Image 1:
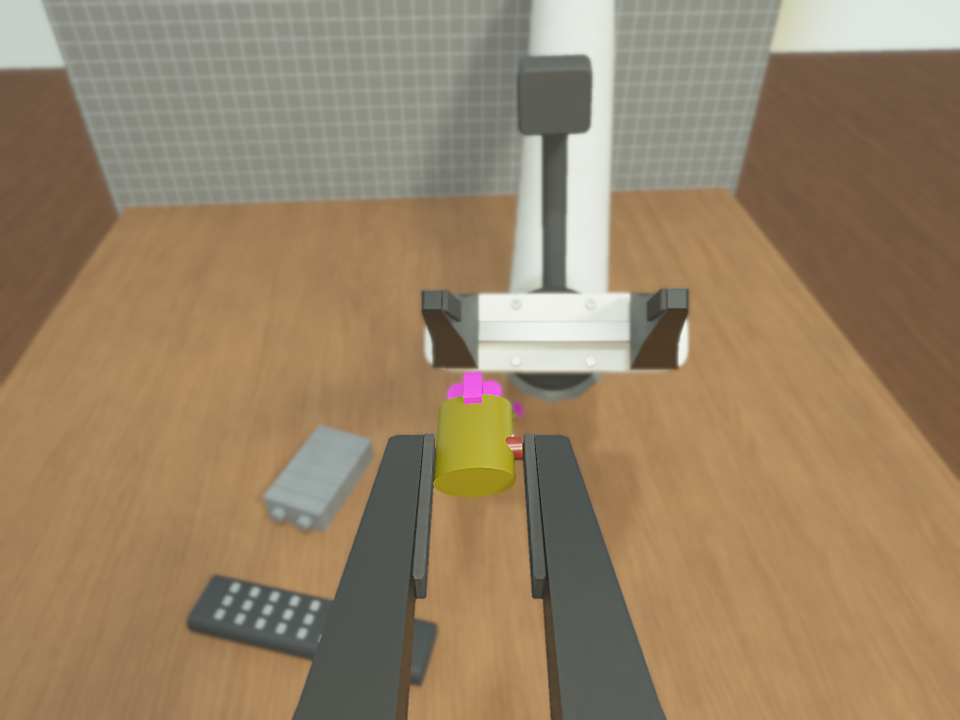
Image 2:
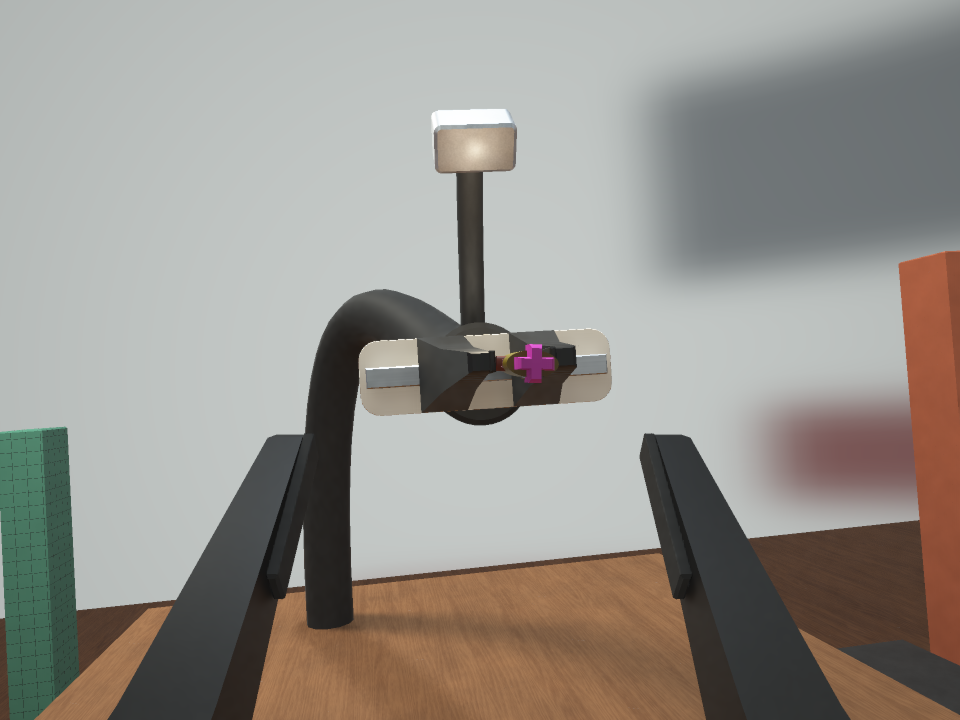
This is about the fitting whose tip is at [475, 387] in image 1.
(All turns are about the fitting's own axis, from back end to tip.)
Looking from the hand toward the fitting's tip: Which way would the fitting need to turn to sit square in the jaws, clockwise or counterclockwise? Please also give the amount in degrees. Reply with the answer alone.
clockwise, 5°

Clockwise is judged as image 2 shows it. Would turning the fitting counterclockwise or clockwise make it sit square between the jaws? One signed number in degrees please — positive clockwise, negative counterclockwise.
-5

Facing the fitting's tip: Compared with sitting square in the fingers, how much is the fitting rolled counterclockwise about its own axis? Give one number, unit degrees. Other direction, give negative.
-5
